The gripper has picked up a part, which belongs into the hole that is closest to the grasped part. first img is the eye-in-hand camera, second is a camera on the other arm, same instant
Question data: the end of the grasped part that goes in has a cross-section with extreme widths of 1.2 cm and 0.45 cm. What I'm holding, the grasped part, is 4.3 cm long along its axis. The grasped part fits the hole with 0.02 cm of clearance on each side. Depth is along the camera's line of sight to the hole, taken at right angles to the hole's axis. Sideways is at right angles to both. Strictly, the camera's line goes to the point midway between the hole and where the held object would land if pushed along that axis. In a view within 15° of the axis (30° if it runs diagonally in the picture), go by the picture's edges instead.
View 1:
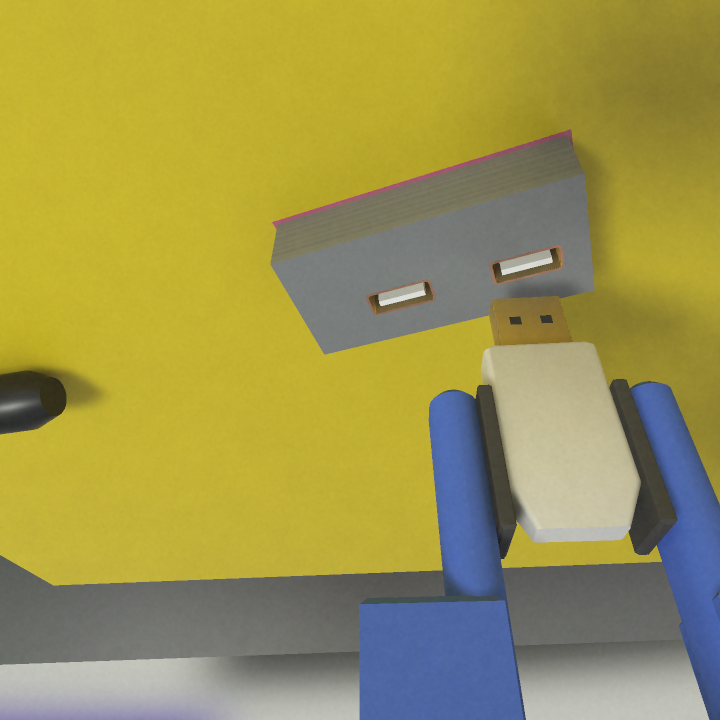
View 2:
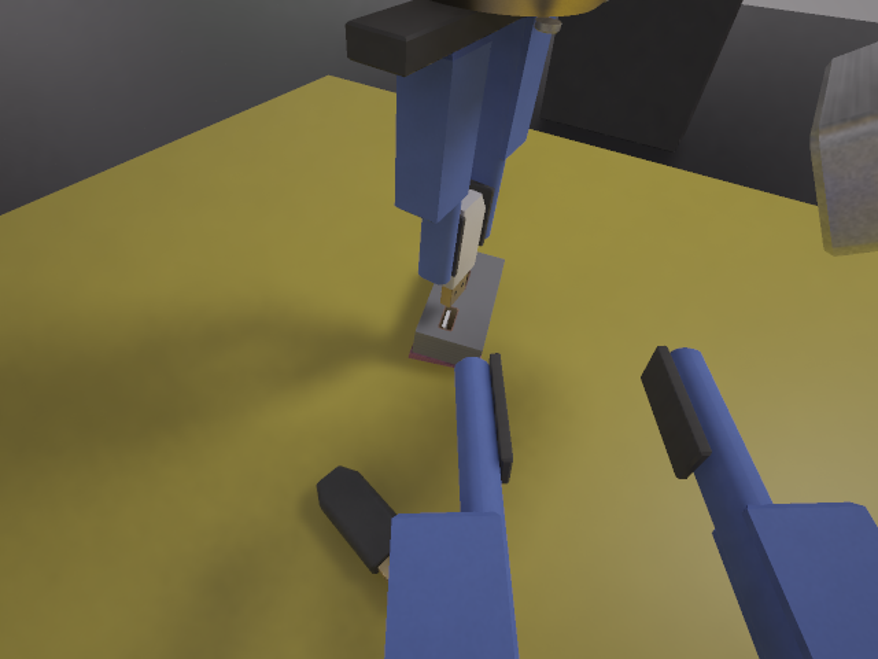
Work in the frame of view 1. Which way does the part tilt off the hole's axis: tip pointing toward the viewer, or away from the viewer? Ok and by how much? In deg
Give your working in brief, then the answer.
If it were straight, the part would be seen about 45° from end-on
It's seen about 48° from end-on
Its rear end leans 48 - 45 = 3° away from the viewer, so its tip points toward the viewer
=> 3 deg toward
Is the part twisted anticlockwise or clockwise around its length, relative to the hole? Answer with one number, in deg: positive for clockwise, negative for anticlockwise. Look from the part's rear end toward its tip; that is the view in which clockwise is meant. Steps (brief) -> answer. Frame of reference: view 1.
Across its tip, its midline runs from [489, 306] to [556, 303]
Matched to the hole, that would run from [490, 313] to [557, 297]
So it's rolled about 16° clockwise
=> 16
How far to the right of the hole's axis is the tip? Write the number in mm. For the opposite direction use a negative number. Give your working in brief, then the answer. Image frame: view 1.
Tip at [523, 305], hole at [526, 265]
Gap along the axis ≈ 9.5 mm
Pushed straight in, it lands at [514, 271]
Its miss has a component of 13.5 px to the left
Scale that way ≈ 5.45 px/mm
Offset = 13.5 / 5.45 = 2.5 mm
=> -2.5
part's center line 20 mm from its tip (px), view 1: [545, 394]
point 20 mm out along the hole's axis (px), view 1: [547, 341]
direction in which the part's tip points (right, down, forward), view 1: [0.00, -0.78, 0.63]
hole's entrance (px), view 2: [448, 318]
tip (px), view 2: [452, 297]
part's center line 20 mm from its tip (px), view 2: [458, 256]
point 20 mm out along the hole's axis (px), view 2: [457, 282]
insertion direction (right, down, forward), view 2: [-0.13, 0.64, 0.76]
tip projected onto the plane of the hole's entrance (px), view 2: [448, 313]
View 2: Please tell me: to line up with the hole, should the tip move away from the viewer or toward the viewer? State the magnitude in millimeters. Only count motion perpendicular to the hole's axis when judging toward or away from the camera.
2.5 mm toward
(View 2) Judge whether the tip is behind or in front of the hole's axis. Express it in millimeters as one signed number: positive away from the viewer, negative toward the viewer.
2.5
